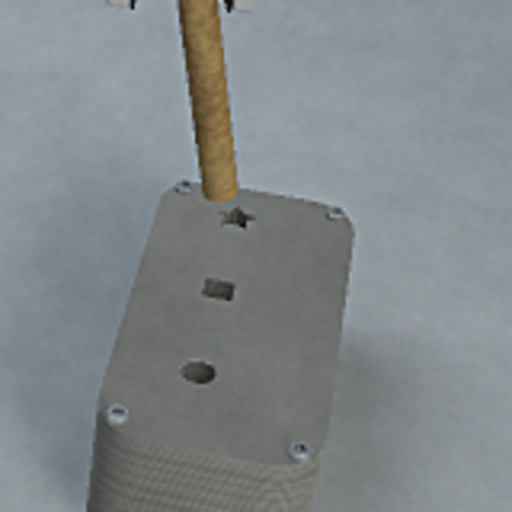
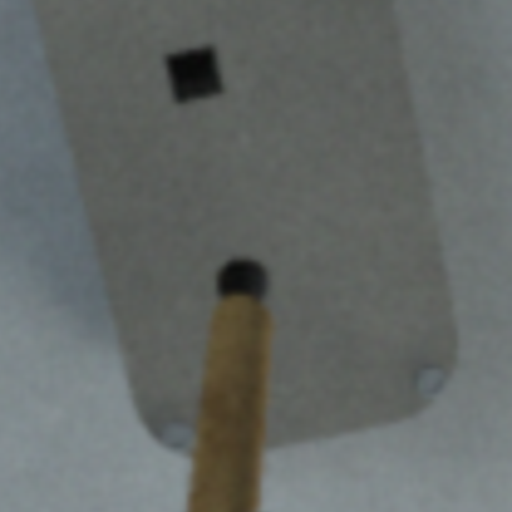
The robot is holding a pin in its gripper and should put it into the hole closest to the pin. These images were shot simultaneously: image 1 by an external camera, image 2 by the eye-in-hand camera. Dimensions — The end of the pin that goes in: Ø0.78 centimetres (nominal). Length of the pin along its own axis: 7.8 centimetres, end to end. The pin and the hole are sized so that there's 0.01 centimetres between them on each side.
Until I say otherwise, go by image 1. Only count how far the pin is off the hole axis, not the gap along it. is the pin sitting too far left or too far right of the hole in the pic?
too far left
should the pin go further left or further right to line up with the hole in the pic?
further right
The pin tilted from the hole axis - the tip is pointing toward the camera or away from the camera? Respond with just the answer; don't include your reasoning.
away
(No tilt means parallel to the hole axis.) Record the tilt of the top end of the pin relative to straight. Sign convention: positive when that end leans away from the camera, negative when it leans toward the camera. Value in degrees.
-15.3°
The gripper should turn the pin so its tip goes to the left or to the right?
So the tip goes to the left.
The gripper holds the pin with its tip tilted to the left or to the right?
The tip is tilted to the right.
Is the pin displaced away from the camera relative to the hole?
Yes
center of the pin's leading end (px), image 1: (220, 189)
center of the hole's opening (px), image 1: (198, 371)
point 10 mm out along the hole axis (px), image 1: (203, 336)
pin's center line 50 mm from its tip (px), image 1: (198, 12)
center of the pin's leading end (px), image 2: (241, 322)
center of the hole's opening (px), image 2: (242, 283)
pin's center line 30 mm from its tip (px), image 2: (227, 463)
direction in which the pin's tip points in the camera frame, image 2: [0.11, -0.67, 0.73]
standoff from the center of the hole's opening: 45.7 mm
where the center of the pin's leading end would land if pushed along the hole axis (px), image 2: (223, 250)
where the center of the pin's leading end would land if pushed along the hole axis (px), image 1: (195, 354)
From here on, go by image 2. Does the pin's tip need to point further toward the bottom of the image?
Yes
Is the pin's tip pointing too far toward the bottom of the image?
No
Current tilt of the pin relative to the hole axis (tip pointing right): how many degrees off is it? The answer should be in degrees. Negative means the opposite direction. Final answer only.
5.7
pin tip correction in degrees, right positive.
-5.7
